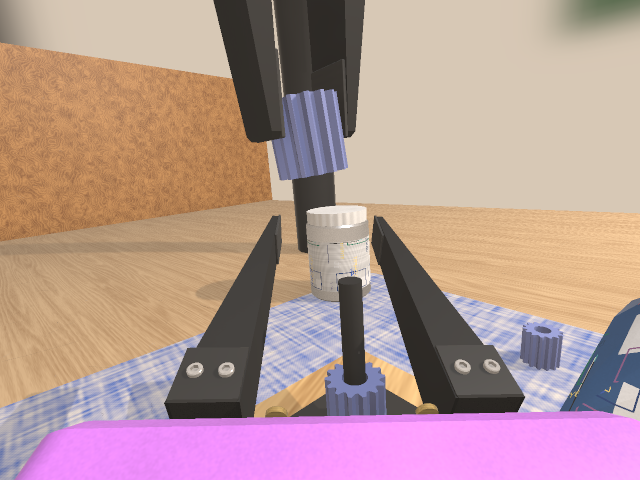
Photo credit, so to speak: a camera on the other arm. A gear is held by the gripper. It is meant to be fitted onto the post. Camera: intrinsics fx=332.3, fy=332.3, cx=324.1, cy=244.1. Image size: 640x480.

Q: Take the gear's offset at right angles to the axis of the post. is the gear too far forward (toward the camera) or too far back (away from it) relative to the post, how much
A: too far back, 1.7 mm
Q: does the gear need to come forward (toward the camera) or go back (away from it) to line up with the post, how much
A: forward, 1.7 mm
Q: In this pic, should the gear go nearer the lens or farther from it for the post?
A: Nearer
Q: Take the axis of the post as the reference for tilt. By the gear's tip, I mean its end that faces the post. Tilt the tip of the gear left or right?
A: Left
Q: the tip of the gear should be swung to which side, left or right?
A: left
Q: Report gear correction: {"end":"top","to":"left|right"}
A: {"end":"top","to":"right"}
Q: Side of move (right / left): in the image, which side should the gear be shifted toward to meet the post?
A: Right
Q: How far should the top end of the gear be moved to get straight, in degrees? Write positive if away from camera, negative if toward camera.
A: +2.1°
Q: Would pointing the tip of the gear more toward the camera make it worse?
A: No
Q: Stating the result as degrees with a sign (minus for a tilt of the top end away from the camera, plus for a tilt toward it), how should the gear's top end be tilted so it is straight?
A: -2.1°
